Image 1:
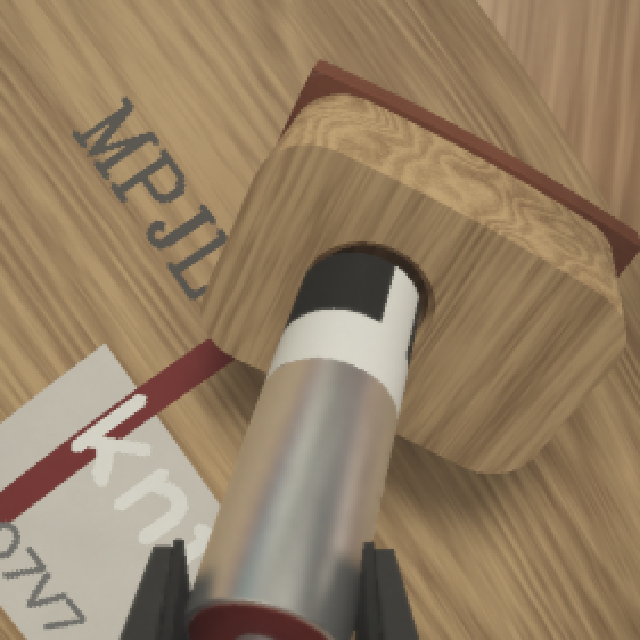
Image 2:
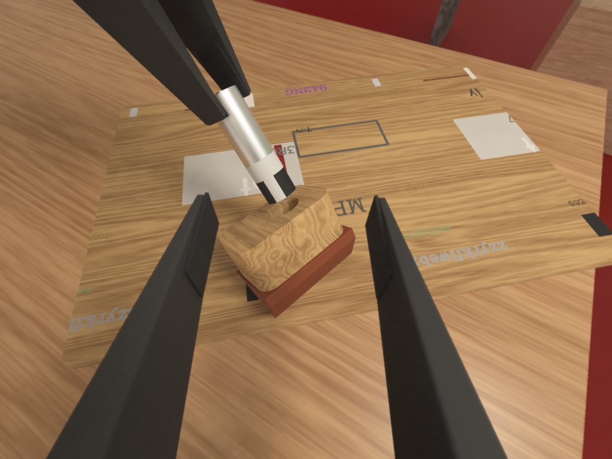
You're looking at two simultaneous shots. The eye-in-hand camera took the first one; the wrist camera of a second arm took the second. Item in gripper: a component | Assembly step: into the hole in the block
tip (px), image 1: (359, 301)
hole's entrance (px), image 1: (367, 301)
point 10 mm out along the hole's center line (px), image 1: (358, 329)
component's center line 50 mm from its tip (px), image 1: (297, 522)
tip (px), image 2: (282, 195)
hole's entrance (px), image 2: (282, 207)
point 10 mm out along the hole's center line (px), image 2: (275, 195)
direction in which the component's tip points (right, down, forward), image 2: [0.48, 0.79, 0.37]
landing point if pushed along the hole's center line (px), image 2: (287, 206)
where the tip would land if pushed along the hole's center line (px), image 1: (367, 277)
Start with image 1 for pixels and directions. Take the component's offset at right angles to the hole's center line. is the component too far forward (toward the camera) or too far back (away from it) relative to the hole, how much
too far forward, 5.0 mm
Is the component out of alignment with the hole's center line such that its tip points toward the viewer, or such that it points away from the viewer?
toward
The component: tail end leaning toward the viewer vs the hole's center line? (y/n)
no
